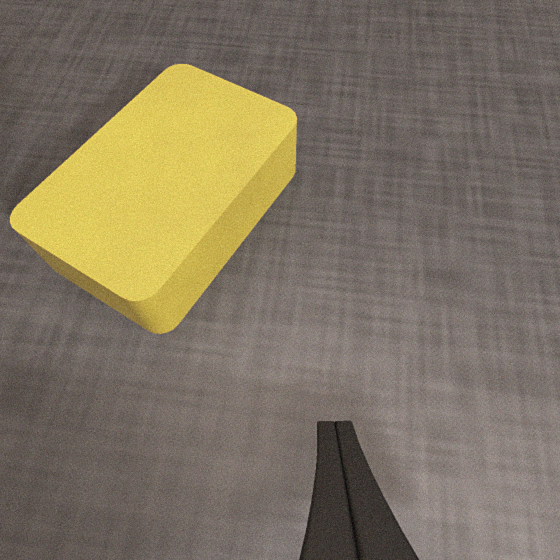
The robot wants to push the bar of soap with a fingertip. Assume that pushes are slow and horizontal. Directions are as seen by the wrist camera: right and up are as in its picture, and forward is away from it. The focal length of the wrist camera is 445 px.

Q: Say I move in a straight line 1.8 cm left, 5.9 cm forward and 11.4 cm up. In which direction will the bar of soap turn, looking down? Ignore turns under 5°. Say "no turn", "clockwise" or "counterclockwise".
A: counterclockwise

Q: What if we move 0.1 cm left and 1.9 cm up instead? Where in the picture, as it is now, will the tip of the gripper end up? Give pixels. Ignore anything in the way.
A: (331, 356)
